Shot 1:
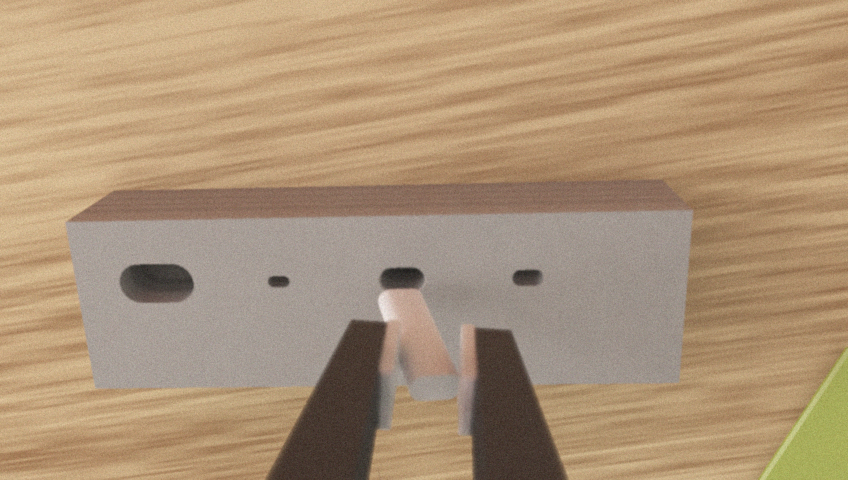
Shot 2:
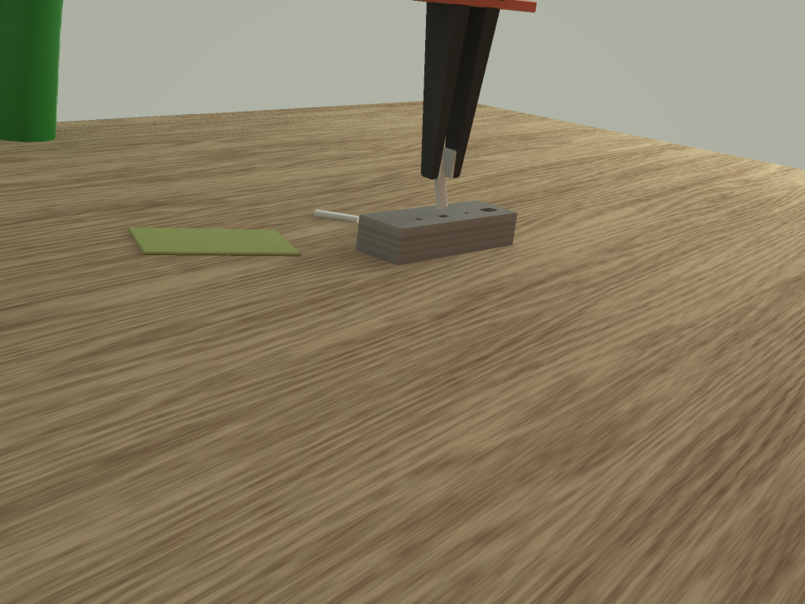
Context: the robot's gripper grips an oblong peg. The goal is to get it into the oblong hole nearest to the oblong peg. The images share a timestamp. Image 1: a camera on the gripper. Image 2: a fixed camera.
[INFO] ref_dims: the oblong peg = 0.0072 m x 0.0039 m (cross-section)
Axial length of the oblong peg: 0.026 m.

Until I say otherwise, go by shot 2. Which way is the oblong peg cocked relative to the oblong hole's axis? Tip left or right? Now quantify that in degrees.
Right, 12°
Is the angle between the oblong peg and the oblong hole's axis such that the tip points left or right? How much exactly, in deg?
Right, 12°
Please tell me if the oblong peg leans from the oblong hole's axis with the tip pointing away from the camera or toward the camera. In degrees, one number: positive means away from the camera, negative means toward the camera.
8
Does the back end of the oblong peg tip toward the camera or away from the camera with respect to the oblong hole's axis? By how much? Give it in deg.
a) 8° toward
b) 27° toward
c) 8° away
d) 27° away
a
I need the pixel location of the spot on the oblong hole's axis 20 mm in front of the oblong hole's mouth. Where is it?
(448, 180)
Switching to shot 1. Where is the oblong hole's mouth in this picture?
(402, 279)
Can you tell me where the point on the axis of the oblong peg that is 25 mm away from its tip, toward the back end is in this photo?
(434, 383)
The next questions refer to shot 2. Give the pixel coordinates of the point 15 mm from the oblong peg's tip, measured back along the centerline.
(439, 181)
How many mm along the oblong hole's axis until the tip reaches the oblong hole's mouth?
5 mm
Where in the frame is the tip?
(442, 207)
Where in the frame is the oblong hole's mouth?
(443, 215)
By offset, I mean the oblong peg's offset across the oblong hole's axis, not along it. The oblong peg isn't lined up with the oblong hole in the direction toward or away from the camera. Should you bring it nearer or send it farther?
Nearer
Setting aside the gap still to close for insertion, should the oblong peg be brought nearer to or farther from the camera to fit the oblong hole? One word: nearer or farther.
nearer
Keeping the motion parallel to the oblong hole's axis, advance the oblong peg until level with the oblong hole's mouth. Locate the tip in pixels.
(441, 215)
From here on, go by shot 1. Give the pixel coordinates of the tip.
(400, 299)
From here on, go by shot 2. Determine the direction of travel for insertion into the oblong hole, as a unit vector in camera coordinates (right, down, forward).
[-0.13, 0.95, 0.30]
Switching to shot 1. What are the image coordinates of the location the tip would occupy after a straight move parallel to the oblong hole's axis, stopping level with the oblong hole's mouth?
(402, 289)
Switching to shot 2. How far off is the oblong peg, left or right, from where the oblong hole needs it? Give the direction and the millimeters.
1 mm left
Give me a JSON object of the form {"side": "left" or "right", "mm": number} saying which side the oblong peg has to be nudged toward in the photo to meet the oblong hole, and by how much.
{"side": "right", "mm": 1}
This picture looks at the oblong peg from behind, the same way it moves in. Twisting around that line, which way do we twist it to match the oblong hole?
Counterclockwise.
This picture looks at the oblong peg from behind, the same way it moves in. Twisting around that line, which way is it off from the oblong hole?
Clockwise.
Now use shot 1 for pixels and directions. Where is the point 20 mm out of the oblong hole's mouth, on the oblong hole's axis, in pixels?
(394, 330)
